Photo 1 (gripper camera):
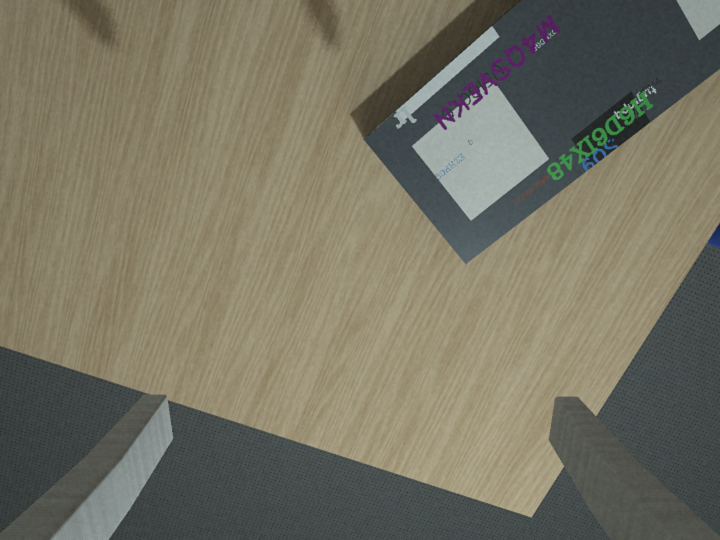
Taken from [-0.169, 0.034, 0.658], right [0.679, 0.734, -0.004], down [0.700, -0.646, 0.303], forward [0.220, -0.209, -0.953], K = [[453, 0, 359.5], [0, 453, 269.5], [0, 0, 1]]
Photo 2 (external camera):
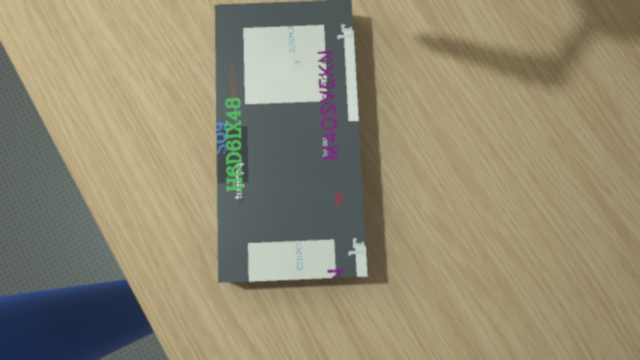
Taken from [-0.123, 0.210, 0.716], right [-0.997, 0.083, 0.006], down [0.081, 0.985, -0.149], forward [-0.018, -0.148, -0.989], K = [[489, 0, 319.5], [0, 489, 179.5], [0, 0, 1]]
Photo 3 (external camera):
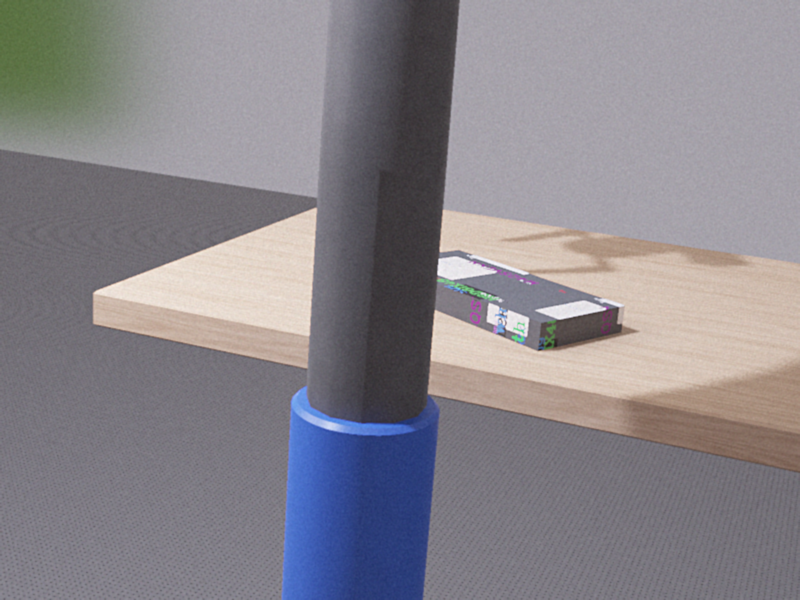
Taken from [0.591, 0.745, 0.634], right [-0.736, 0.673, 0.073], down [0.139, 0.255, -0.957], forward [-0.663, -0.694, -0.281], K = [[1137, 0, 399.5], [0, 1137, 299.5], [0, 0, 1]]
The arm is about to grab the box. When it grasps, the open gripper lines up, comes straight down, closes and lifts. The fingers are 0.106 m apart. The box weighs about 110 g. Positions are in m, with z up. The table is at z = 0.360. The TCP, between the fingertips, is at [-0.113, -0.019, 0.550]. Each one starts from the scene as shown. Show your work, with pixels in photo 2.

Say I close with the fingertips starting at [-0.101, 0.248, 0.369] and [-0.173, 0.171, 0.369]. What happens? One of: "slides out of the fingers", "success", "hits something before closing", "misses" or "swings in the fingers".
Open fingertips: [289, 311] and [382, 191]
Their height above the table: 0.009 m
Way in: clear.
The fingers overlap it by 0.014 m from their tips.
They meet a corner or a slope.
That's too steep for friction to hold.
Answer: slides out of the fingers

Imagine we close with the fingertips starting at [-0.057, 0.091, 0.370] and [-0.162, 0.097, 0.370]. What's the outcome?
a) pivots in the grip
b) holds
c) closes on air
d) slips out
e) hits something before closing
Open fingertips: [213, 97] and [358, 94]
Their height above the table: 0.010 m
Way in: clear.
The fingers overlap it by 0.013 m from their tips.
Width at the pads: 0.099 m
Once gripped, the pads press on it head-on.
Weight: about 110 g
Center of mass: [288, 138], 0.033 m horizontally from the middle of where it's gripped
The pads can hold that.
Answer: b
